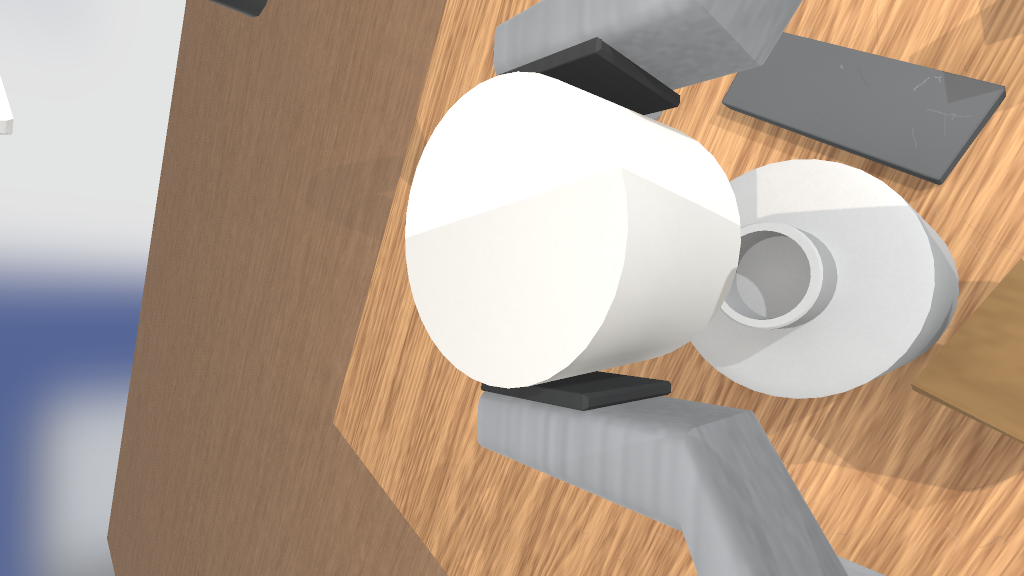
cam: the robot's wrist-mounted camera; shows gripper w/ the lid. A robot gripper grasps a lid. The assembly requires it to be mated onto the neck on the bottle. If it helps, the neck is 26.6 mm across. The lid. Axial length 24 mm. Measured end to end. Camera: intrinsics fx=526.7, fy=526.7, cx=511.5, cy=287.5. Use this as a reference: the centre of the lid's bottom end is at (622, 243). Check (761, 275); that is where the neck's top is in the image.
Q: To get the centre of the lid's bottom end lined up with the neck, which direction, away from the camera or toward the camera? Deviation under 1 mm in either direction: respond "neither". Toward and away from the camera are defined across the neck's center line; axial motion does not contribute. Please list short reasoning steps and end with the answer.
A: Leading end at (622, 243), neck at (761, 275)
Gap along the axis ≈ 74.1 mm
Pushed straight on, it lands at (792, 273)
Its miss has a component of 30.3 px toward the camera
Scale that way ≈ 4.43 px/mm
Offset = 30.3 / 4.43 = 6.8 mm
So: Away
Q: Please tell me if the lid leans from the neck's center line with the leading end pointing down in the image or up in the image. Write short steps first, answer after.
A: Leading end at (622, 243)
20 mm back along its center line: (519, 234)
If it were straight, that would be at (520, 225)
The difference has a component of 9.7 px down in the image
At about 9.48 px/mm, that's 9.7 / 9.48 = 1.0 mm
Its back end leans asin(1.0 / 20) = 3° that way, so its leading end points up in the image
So: Up
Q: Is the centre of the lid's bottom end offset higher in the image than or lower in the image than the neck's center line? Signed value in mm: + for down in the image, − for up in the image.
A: -1.7
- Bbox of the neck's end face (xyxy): [709, 223, 819, 327]
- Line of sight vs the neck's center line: 19°
